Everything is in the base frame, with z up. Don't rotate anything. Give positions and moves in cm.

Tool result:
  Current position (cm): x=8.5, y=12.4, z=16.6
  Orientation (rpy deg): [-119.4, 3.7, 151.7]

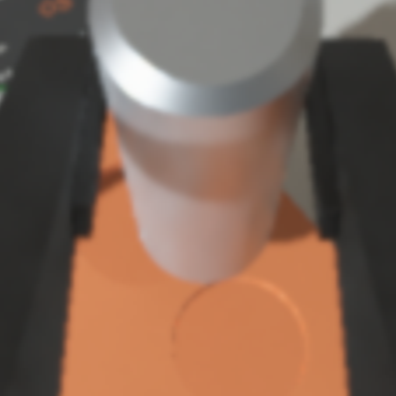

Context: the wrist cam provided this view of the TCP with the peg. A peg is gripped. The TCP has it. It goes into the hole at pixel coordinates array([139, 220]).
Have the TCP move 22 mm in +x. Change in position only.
x=2.2, y=0.0, z=0.0
